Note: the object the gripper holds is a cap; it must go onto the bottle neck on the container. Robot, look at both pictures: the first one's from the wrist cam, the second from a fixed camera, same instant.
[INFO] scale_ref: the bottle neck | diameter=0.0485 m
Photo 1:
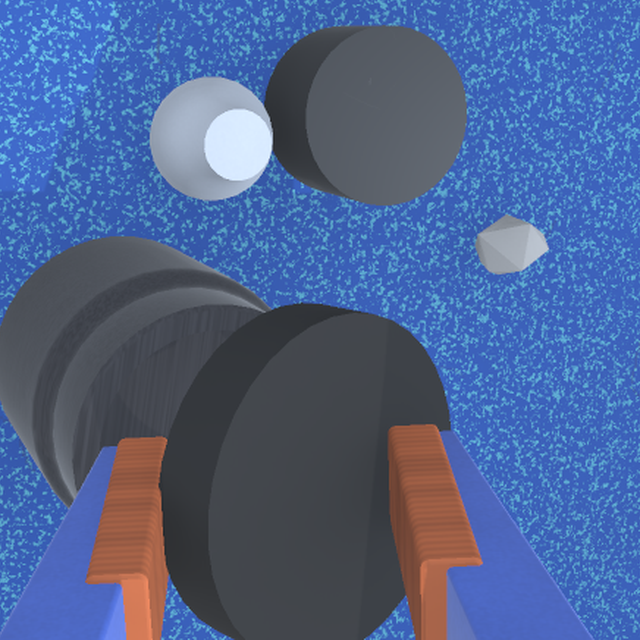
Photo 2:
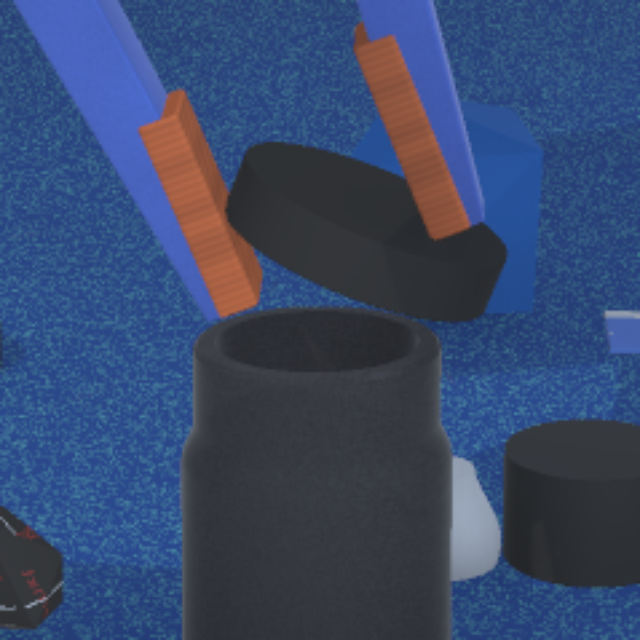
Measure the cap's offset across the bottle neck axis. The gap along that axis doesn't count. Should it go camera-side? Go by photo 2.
No.
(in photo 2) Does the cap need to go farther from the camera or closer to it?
Farther from the camera, by 0.8 mm.
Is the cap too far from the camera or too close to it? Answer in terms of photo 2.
Too close to the camera, by 0.8 mm.
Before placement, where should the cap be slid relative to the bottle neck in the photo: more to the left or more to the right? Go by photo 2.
It should be slid more to the left.
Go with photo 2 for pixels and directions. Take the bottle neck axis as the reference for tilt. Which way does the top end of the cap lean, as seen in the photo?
Right
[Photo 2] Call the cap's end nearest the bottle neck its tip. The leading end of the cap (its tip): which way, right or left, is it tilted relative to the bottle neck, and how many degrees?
Left, 21°
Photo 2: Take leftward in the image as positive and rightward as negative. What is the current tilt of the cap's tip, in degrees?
21°
